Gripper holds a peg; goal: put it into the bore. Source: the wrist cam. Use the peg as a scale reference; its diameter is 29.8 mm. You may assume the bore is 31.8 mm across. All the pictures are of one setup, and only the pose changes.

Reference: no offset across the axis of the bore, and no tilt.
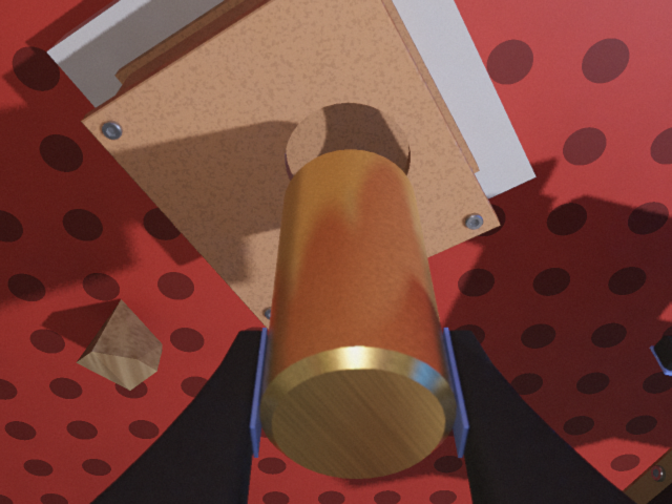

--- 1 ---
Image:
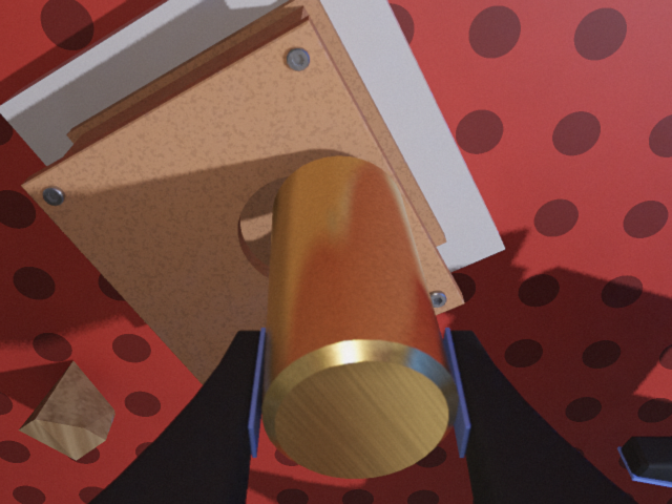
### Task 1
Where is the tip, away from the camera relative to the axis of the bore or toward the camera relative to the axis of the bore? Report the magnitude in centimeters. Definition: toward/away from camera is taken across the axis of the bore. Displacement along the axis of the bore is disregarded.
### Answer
Toward, 0.8 cm
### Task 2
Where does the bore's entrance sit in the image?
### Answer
(304, 234)
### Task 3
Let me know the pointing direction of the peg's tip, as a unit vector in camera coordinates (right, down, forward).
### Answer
[-0.05, -0.55, 0.83]

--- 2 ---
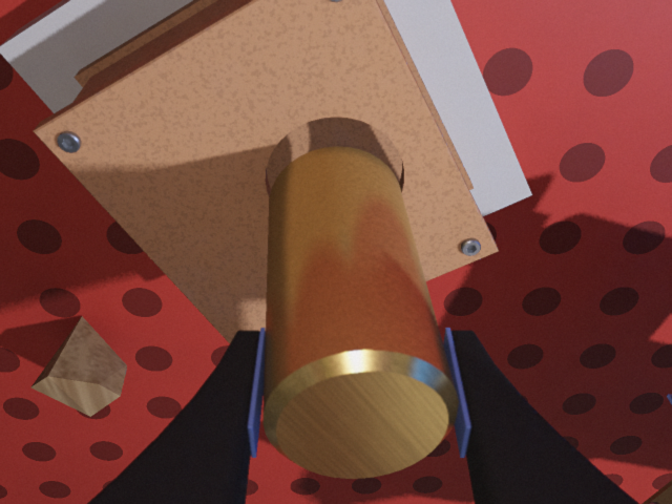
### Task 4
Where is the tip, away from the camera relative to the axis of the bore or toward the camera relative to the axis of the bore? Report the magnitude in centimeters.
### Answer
Away, 0.3 cm
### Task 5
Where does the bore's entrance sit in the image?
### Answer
(335, 181)
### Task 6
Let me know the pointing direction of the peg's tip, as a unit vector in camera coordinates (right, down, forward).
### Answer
[-0.06, -0.61, 0.79]

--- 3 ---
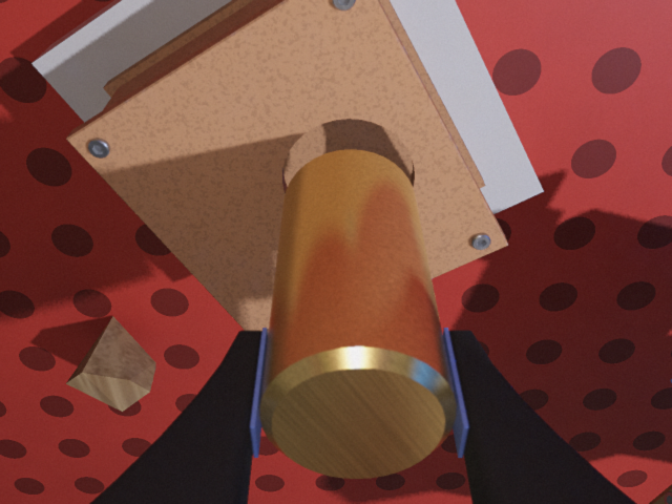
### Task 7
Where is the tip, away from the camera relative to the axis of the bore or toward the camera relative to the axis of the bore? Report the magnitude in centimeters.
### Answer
0.0 cm
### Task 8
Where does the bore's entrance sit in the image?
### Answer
(348, 179)
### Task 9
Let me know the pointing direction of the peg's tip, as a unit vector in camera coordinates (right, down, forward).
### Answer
[0.00, -0.59, 0.81]

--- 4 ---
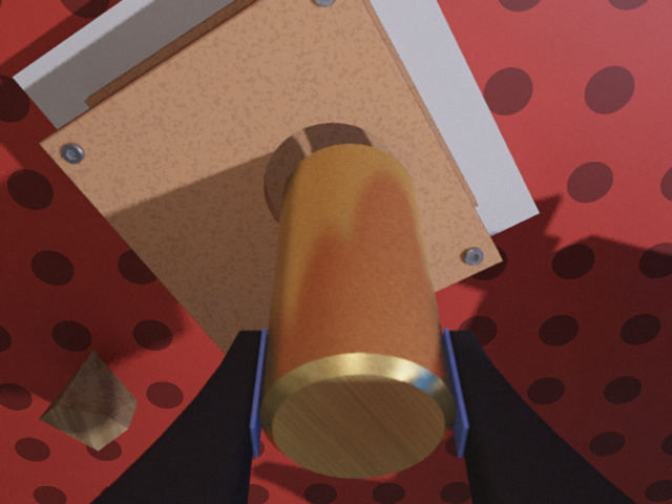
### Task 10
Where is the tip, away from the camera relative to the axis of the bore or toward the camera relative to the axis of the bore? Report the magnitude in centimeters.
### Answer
Away, 0.1 cm
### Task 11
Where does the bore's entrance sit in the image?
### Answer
(332, 188)
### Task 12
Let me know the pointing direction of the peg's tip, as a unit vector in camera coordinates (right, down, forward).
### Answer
[0.00, -0.62, 0.78]

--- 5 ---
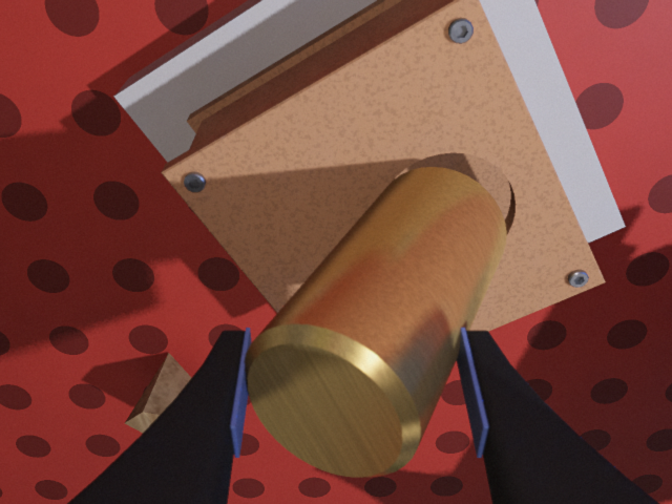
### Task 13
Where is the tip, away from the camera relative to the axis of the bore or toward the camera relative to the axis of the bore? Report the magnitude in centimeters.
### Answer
Toward, 0.1 cm
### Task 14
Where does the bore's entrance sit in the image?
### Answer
(446, 215)
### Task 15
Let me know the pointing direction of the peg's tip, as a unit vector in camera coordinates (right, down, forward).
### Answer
[0.42, -0.48, 0.77]

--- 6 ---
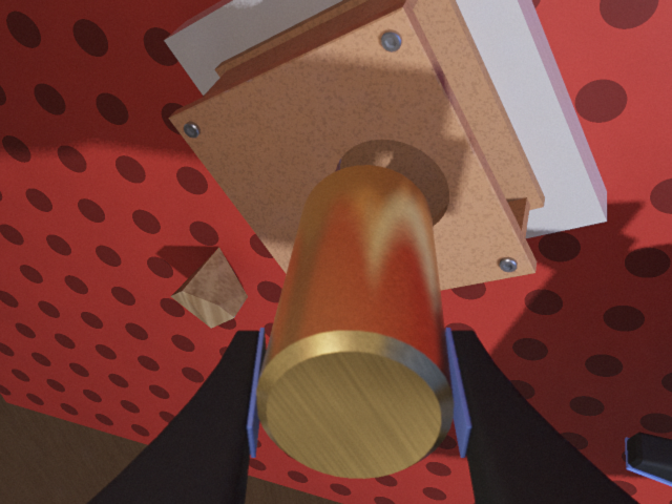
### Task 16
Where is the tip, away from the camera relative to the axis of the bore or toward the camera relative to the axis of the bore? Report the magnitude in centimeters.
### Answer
Toward, 0.9 cm
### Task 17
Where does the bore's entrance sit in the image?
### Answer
(390, 190)
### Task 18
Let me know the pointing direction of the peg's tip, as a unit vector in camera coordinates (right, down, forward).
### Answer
[0.08, -0.50, 0.86]
